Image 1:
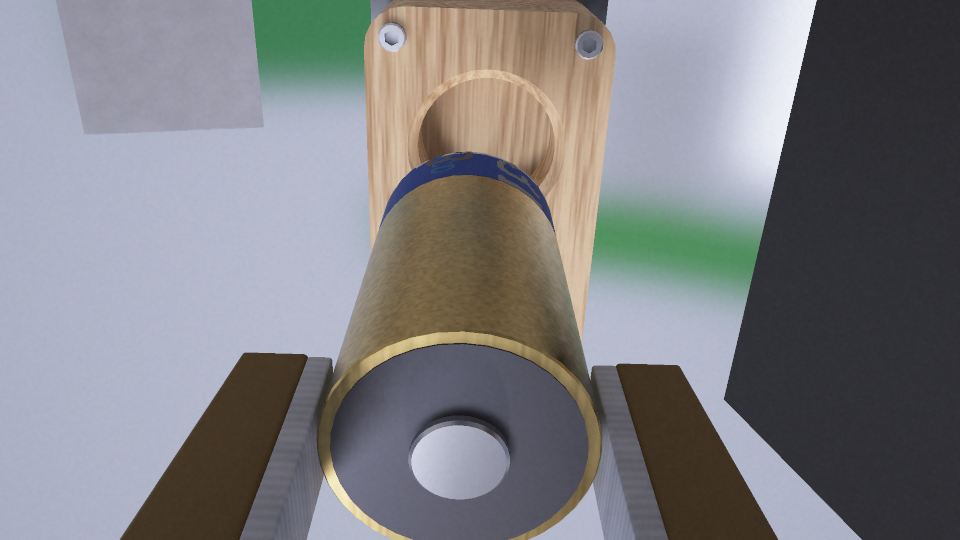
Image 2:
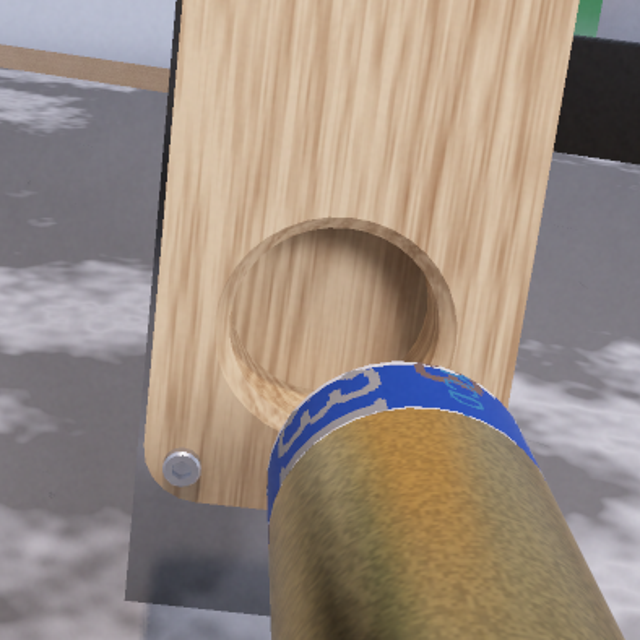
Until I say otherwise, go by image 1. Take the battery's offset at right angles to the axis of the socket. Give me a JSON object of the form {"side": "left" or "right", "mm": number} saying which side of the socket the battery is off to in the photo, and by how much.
{"side": "left", "mm": 3.3}
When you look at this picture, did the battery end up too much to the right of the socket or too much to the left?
left
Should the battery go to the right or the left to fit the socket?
It should go to the right.
